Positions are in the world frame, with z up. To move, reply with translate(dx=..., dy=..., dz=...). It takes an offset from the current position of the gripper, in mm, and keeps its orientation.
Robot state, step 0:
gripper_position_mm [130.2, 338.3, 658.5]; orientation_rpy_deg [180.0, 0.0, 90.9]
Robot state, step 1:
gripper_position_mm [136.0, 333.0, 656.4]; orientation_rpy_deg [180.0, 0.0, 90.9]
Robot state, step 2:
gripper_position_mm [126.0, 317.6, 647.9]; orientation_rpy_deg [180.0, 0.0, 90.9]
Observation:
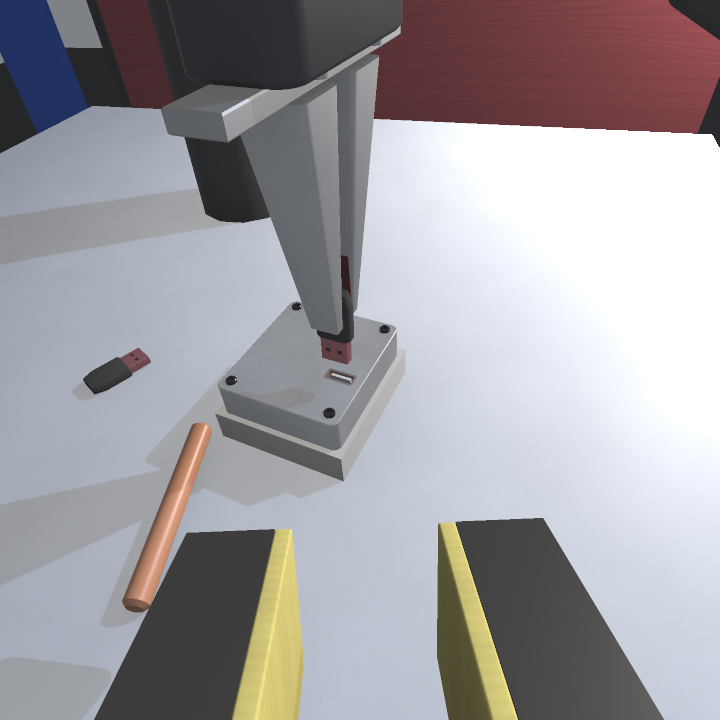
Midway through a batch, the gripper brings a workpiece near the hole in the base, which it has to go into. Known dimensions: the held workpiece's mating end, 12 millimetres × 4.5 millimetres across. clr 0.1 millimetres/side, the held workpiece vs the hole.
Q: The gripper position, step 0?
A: [130.2, 338.3, 658.5]

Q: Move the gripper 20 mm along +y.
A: translate(dx=0.0, dy=20.0, dz=0.0)

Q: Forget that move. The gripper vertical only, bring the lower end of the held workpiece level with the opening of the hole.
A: translate(dx=0.0, dy=0.0, dz=-14.1)
